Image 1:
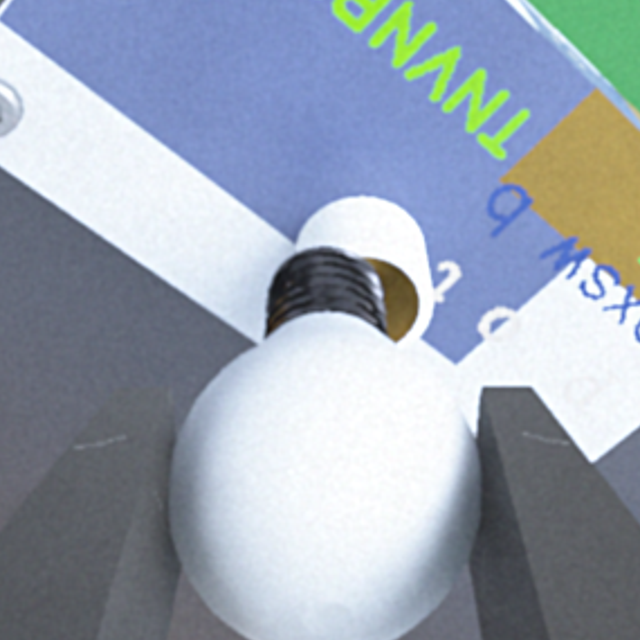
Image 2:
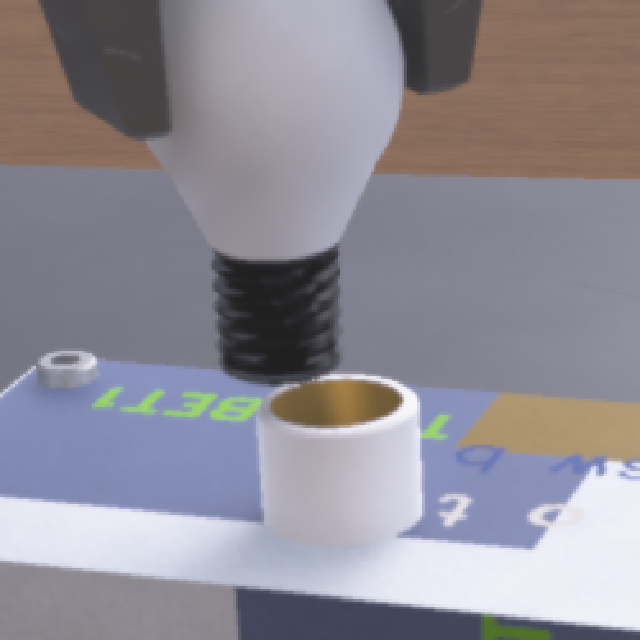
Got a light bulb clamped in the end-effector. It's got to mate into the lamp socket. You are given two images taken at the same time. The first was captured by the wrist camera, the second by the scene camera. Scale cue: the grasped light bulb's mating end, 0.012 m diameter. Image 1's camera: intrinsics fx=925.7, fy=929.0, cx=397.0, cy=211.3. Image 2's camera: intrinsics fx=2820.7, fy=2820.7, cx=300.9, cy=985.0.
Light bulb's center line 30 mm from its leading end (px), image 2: (265,34)
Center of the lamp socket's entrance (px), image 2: (336,402)
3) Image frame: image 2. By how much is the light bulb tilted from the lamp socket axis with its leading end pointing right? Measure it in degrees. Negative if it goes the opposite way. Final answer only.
-1
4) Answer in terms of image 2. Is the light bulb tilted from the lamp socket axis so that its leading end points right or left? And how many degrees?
Left, 1°
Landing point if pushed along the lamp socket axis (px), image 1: (325,275)
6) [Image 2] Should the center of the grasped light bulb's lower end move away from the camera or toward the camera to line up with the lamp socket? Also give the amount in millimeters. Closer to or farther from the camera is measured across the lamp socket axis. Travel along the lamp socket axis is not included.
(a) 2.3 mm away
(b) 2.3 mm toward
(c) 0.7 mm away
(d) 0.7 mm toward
b
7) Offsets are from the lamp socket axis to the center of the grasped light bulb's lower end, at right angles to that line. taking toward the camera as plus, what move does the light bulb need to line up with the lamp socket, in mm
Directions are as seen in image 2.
+2.3 mm
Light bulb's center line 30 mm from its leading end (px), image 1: (327,521)
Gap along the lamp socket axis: 3.3 mm
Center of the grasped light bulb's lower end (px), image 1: (325,292)
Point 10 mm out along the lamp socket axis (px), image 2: (330,298)
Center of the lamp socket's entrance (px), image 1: (362,306)
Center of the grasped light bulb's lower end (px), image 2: (280,363)
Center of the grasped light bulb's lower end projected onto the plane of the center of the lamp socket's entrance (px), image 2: (282,397)
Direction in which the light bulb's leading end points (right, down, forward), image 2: [0.04, 0.83, 0.56]
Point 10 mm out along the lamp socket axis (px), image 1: (365,362)
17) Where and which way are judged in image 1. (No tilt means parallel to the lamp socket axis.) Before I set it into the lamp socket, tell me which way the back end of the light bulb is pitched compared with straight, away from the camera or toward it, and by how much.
Away from the camera by 2°
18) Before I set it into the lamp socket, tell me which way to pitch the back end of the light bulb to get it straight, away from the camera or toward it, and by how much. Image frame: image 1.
Toward the camera by 2°
